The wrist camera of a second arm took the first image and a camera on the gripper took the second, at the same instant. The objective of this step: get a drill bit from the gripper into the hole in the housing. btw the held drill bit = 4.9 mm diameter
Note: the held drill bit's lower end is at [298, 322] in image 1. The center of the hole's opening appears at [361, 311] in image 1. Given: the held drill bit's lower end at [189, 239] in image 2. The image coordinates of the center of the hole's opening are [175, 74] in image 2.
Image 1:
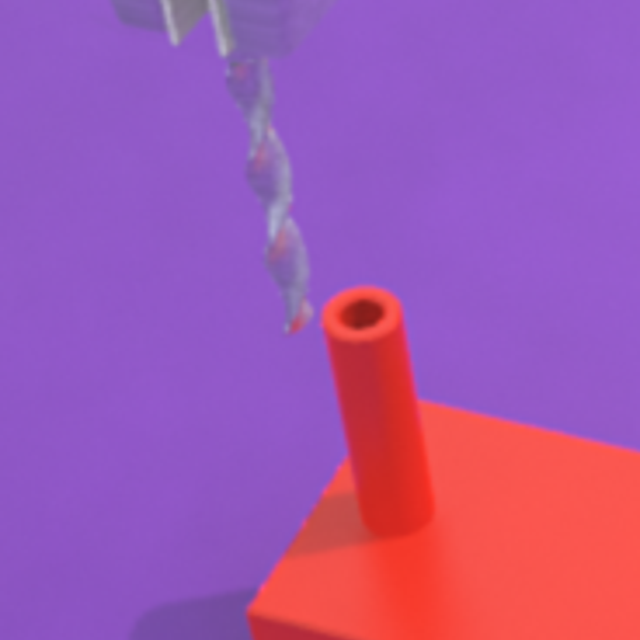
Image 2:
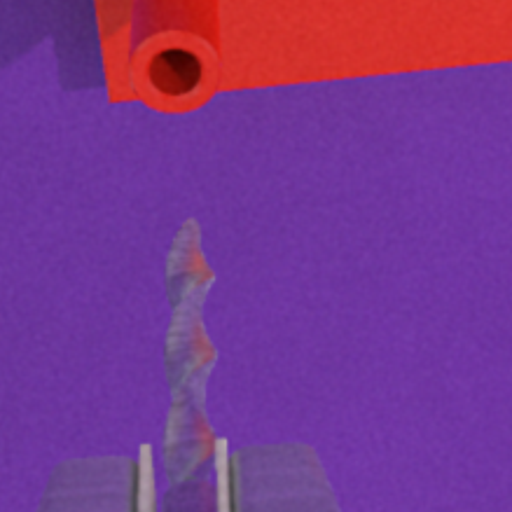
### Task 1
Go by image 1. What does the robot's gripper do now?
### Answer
Move the drill bit 7 mm to the right and 11 mm further from the camera. Then guide it straight in.
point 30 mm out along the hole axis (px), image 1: [324, 113]
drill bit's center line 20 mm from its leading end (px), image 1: [270, 185]
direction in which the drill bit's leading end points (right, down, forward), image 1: [0.03, 0.70, 0.71]
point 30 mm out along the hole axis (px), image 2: [174, 236]
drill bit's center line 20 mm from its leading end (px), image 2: [191, 362]
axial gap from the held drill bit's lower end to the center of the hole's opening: 10 mm
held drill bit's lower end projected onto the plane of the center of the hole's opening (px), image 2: [189, 185]
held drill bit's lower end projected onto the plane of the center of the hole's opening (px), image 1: [311, 385]

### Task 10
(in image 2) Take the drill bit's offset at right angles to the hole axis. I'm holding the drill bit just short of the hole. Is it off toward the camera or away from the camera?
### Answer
It's off away from the camera.

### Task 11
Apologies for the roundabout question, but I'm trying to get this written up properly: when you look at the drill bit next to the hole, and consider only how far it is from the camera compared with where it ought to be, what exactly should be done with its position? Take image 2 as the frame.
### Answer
Move it closer to the camera

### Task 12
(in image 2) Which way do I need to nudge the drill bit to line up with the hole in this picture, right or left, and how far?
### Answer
Left, 1 mm

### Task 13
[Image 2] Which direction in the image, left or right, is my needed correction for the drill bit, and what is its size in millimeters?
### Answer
Left, 1 mm
